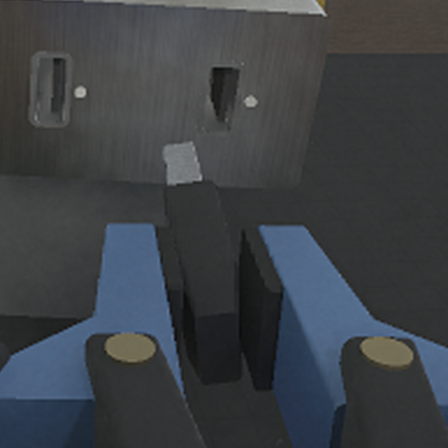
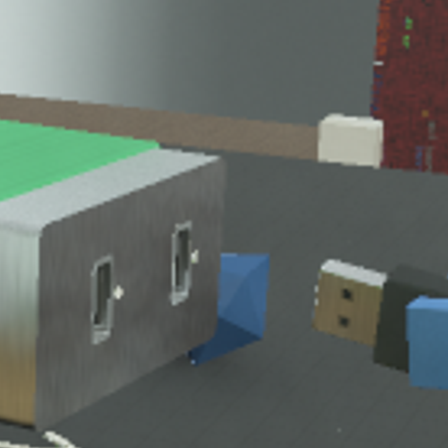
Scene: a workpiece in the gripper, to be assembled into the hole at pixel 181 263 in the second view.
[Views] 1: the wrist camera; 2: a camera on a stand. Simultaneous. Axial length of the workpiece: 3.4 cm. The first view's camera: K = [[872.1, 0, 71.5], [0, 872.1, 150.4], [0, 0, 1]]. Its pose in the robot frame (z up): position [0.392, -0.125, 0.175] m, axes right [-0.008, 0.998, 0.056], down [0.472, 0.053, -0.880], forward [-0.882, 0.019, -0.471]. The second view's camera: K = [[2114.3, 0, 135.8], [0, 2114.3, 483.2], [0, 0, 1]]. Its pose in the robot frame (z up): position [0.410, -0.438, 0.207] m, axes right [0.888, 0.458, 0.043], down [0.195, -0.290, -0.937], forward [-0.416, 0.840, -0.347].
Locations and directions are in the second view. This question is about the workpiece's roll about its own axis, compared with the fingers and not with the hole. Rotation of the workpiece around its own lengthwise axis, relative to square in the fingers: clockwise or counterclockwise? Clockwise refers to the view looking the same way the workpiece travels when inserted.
Counterclockwise
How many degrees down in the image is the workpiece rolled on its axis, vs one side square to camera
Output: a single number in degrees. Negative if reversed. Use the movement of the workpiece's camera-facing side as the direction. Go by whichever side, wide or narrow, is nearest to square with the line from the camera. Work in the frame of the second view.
30.3
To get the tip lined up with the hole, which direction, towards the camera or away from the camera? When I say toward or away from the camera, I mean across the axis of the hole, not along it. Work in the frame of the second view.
Away
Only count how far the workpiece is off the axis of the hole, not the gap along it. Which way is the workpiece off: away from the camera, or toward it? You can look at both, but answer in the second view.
toward
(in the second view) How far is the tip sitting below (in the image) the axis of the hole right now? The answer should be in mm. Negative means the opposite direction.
1
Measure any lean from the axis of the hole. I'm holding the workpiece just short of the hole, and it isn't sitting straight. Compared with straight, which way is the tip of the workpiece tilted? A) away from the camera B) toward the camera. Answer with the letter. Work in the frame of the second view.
B
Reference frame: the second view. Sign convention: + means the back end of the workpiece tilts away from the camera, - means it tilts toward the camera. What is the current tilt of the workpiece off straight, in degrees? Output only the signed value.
+4.4
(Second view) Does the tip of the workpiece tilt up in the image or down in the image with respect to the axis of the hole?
Up
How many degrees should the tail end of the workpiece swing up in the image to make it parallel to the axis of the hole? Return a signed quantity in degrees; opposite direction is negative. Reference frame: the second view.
6.3
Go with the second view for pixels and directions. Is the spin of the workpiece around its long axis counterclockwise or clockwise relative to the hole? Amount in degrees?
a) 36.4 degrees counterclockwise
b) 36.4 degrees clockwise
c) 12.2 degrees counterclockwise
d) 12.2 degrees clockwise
c
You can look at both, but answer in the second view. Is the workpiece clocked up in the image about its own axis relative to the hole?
No
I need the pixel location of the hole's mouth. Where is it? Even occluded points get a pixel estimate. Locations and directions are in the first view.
[220, 99]
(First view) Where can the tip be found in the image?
[181, 175]
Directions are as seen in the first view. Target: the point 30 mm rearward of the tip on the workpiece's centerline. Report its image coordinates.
[213, 325]
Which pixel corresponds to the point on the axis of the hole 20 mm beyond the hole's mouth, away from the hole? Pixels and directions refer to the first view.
[238, 151]
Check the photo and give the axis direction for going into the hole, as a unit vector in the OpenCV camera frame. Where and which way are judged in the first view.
[0.01, -0.47, 0.88]
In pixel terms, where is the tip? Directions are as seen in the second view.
[319, 293]
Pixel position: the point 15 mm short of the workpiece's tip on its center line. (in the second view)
[400, 317]
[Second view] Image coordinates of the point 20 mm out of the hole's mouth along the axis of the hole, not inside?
[281, 280]
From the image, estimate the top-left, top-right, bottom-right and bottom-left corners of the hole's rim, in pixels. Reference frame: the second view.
[177, 232], [189, 226], [186, 293], [173, 299]
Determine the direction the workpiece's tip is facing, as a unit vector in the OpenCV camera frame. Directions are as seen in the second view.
[-0.89, -0.30, 0.33]
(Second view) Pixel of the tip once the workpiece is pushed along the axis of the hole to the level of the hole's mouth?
[155, 265]
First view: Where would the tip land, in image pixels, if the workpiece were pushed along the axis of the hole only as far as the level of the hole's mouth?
[163, 87]
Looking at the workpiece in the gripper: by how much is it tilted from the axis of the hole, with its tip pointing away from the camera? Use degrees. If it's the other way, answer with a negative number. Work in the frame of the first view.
-7.7
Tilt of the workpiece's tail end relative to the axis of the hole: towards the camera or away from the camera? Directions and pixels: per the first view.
Away
